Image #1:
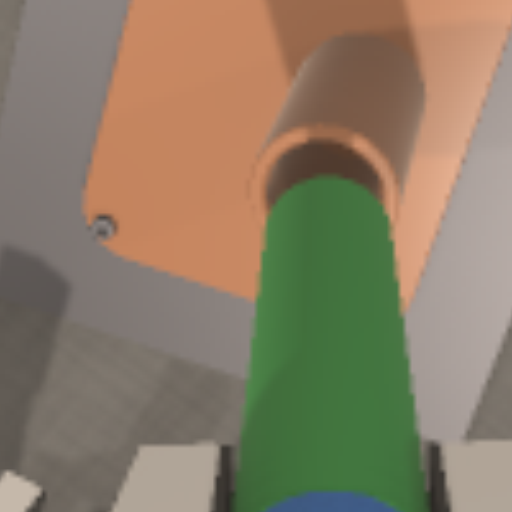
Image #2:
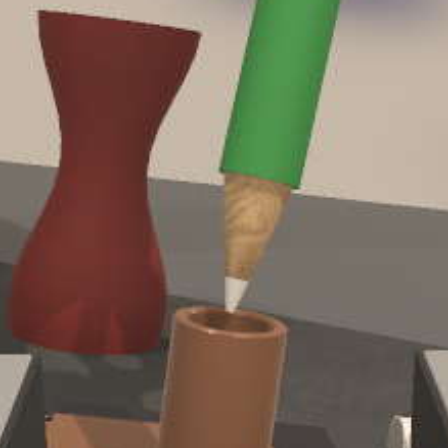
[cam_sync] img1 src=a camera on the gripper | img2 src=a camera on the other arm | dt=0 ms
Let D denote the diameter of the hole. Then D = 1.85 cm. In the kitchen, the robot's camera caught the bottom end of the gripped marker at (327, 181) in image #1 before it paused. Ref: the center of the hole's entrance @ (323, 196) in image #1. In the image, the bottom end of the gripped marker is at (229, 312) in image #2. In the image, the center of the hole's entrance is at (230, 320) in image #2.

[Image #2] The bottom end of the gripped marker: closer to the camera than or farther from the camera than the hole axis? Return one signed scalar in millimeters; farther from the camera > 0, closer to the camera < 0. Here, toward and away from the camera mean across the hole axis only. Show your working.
Image #2: leading end at (229, 312), hole at (230, 320)
Image #1: leading end at (327, 181), hole at (323, 196)
Let g be the gap along the axis, d the offset away from image #2's camera, and s the offset to the right in image #2
s ≈ -0.4 mm
In image #2 it looks 1.7 mm out along the axis: 0.97 g + 0.23 d = 1.7
In image #1 it looks -2.4 mm out along the axis: 0.43 g - 0.9 d + 0.07 s = -2.4
Solving: g = 1.0 mm, d = 3.1 mm
Answer: +3.1
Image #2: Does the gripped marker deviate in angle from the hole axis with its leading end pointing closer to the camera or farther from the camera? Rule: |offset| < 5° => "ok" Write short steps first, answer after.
If it were straight, the gripped marker would be seen about 77° from end-on
It's seen about 88° from end-on
Its rear end leans 88 - 77 = 11° farther from the camera, so its leading end points closer to the camera
Answer: Closer
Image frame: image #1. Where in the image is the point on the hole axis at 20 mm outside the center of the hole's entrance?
(303, 252)
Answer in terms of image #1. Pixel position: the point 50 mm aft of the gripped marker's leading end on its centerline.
(328, 289)
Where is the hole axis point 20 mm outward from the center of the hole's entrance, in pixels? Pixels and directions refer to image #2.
(243, 227)
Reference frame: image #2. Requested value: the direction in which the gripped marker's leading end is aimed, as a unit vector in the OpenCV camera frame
[-0.21, 0.98, -0.04]
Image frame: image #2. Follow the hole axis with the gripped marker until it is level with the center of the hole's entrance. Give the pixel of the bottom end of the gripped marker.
(229, 316)
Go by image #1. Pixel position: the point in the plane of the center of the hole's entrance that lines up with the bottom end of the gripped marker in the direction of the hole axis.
(328, 179)
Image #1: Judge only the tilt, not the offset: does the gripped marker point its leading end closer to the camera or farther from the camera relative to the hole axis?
Farther
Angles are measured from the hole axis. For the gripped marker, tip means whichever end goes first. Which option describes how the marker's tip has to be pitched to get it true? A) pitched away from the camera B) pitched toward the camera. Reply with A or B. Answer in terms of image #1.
B
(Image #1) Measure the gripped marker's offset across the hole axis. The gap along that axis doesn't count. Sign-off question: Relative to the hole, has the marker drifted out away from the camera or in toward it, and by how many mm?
In toward the camera, 3.2 mm
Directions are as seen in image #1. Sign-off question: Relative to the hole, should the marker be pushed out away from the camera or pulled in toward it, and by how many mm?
Out away from the camera, 3.2 mm
